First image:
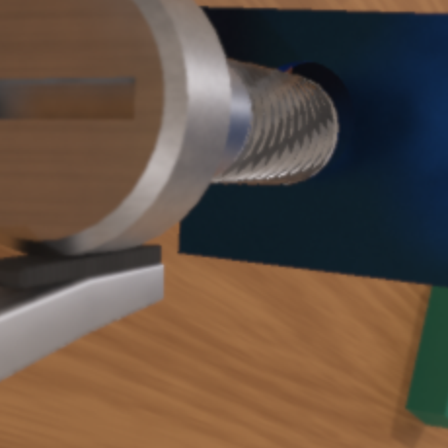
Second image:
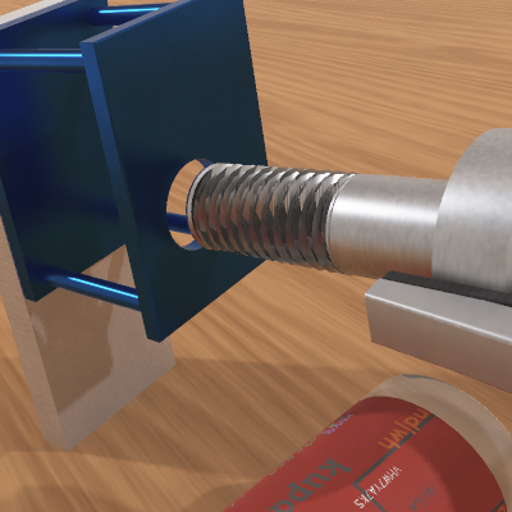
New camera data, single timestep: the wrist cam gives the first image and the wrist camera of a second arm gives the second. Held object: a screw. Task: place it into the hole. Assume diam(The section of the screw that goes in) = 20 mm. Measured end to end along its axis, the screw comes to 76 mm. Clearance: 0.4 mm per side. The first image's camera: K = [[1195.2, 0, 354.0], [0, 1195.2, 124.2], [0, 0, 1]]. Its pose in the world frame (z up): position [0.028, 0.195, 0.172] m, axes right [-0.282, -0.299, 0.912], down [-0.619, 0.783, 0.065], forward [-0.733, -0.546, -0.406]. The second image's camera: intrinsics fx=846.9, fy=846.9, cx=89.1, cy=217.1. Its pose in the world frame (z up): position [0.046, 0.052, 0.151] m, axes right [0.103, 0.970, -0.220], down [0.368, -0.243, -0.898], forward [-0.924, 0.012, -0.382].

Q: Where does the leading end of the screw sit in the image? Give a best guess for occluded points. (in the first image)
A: (290, 129)

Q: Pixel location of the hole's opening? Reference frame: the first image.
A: (302, 117)

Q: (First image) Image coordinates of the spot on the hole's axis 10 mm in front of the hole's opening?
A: (276, 117)

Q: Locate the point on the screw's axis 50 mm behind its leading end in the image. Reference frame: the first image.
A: (148, 112)

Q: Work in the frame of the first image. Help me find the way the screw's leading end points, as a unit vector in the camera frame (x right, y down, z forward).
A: [0.35, 0.05, 0.94]

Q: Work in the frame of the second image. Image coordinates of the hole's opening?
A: (197, 204)

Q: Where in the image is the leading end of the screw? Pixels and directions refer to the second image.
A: (214, 205)

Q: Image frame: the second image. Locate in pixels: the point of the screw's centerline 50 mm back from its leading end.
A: (422, 232)

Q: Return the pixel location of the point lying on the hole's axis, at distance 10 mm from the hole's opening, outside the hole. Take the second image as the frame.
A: (233, 210)

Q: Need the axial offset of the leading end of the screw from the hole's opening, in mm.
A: 3.0 mm

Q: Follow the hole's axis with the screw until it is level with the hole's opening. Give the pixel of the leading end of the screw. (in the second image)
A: (203, 204)

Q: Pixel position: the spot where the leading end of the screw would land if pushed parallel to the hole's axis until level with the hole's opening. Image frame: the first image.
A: (297, 129)

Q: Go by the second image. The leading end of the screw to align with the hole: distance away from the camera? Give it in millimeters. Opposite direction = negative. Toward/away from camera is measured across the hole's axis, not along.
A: -2.2

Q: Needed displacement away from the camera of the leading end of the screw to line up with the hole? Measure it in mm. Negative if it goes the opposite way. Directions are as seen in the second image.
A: -2.2

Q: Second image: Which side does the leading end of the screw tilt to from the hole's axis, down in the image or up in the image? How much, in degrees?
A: down, 1°

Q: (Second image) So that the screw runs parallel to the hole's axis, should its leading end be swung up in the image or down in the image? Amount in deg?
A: up, 1°

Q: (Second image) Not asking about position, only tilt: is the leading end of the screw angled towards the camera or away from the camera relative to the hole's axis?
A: away

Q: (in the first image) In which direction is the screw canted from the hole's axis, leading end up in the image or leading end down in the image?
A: down

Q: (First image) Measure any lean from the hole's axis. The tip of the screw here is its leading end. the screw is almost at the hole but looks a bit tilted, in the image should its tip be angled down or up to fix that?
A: its tip should be angled up.
